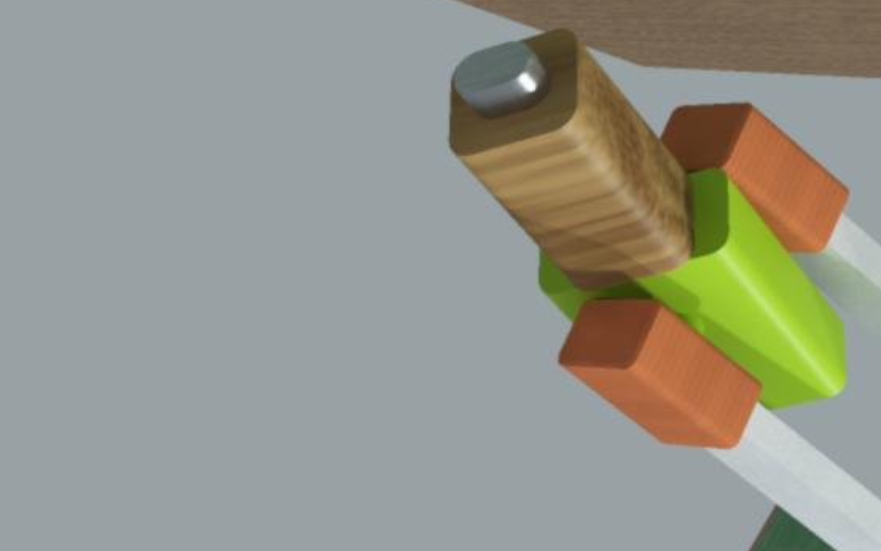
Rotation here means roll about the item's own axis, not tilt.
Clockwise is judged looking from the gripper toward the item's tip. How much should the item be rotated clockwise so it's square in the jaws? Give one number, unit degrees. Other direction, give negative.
-26

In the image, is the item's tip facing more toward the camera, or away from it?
Toward
